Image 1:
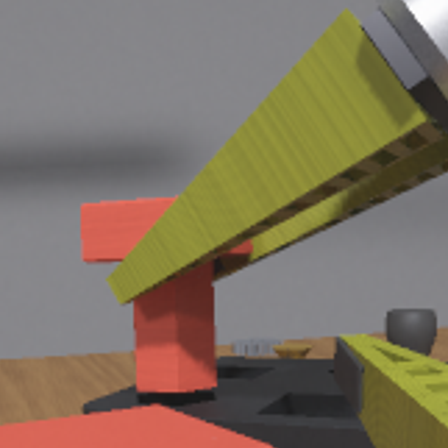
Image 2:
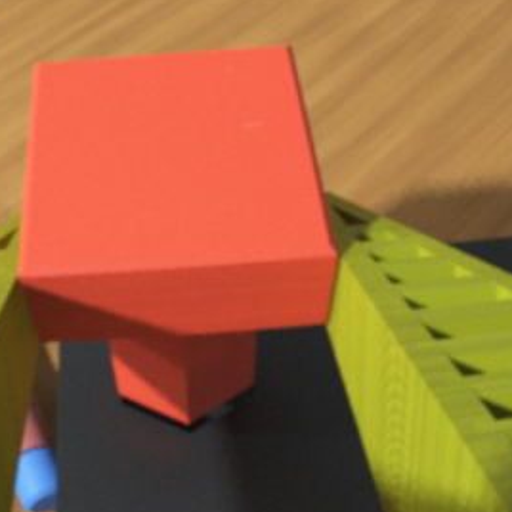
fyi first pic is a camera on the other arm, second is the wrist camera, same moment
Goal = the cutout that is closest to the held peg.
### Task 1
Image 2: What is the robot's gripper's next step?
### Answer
It's lined up and straight, so push it straight in.
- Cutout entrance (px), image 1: [176, 397]
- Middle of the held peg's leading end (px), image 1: [175, 384]
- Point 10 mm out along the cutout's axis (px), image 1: [175, 365]
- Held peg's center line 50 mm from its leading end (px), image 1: [169, 221]
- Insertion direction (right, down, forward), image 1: [0.04, 1.00, 0.07]
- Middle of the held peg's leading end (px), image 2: [184, 355]
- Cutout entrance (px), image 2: [185, 366]
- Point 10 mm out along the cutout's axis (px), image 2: [183, 339]
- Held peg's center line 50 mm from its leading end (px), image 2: [171, 175]
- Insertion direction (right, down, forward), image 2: [0.06, 0.69, 0.73]
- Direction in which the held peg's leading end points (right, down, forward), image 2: [0.06, 0.69, 0.72]
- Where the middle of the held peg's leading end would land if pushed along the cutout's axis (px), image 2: [184, 366]
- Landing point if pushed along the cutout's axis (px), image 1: [176, 397]
